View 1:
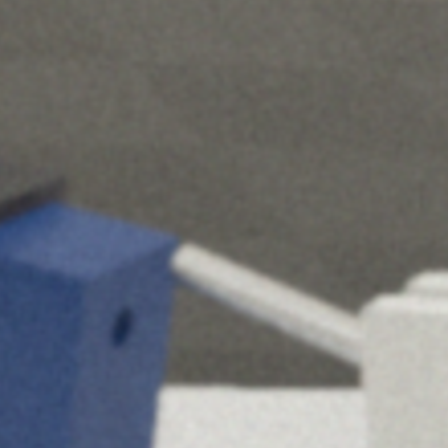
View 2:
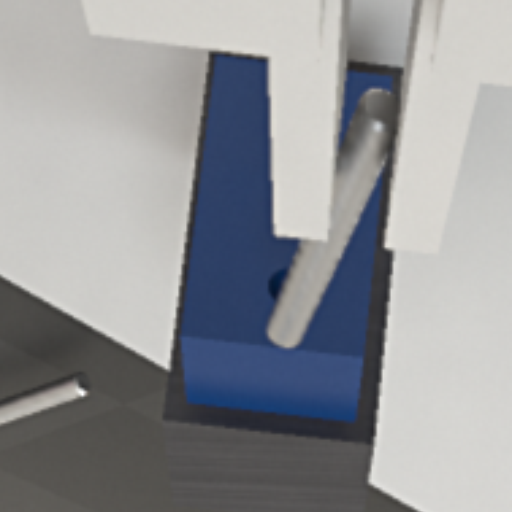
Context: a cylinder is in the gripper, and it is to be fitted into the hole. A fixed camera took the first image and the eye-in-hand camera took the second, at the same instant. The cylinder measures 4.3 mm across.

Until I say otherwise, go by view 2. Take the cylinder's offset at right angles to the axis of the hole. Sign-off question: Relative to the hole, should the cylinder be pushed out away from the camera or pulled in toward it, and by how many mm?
Out away from the camera, 9 mm

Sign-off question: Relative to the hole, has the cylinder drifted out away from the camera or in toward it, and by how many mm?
In toward the camera, 9 mm

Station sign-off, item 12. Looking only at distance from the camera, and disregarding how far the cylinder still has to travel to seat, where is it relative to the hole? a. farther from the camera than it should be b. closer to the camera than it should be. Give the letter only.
b

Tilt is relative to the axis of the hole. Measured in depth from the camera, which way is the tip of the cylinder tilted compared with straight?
Toward the camera

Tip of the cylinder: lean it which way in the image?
Right

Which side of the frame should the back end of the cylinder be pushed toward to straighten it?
Left

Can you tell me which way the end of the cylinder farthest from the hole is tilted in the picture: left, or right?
Right
